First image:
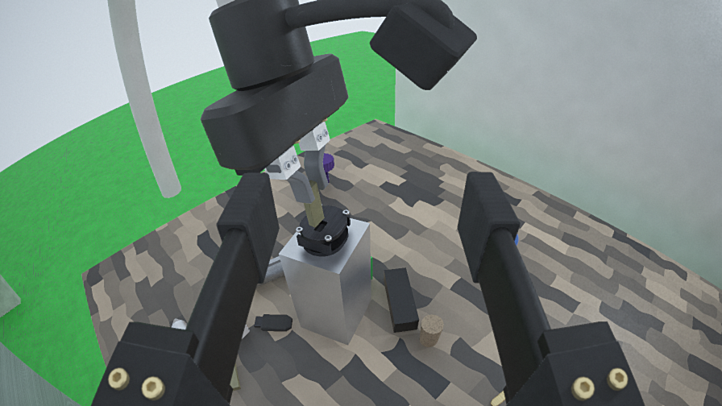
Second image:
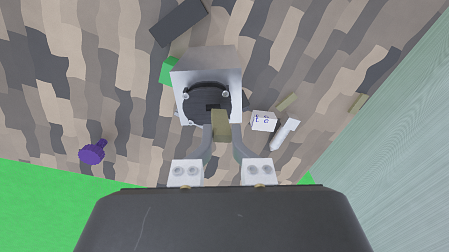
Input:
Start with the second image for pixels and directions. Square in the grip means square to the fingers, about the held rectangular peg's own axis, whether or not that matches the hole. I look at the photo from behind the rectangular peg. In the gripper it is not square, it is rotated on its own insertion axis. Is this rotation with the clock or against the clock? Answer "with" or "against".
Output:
with
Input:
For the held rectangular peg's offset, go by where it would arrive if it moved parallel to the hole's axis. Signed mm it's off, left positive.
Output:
-5.1 mm
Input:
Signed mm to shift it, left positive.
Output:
5.1 mm
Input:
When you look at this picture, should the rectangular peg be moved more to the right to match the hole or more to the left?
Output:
left
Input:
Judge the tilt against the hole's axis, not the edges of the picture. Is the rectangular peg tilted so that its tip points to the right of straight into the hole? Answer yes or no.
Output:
no
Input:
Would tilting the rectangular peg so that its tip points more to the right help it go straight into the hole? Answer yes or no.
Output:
yes
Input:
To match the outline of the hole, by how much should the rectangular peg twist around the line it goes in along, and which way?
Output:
Anticlockwise, 10°.
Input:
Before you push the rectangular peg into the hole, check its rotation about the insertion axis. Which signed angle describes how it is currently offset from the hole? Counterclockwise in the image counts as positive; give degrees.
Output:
-10°
